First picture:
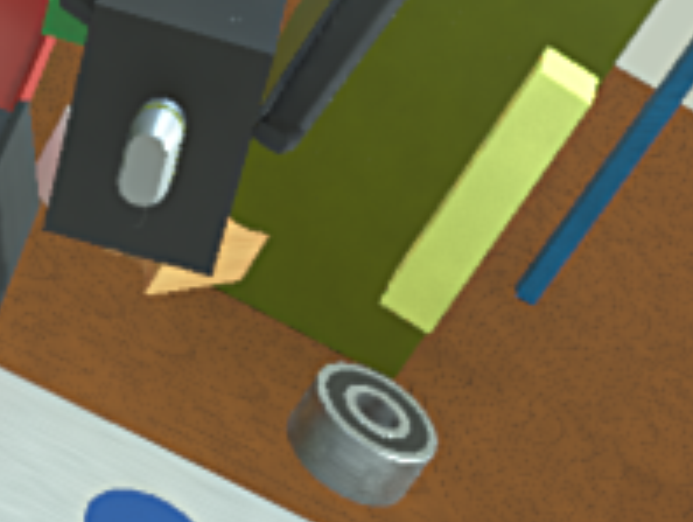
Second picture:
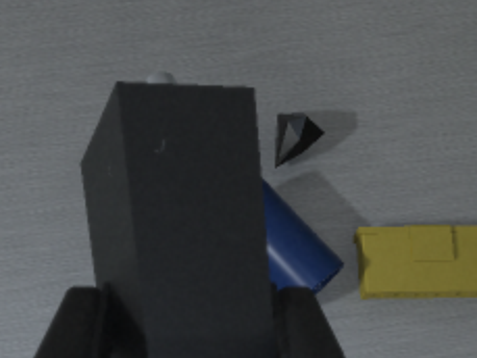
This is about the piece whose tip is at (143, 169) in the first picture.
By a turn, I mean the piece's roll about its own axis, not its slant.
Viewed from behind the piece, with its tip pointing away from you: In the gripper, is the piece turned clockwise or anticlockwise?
Clockwise
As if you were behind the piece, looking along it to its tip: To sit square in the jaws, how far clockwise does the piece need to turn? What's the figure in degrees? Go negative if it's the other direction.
-16
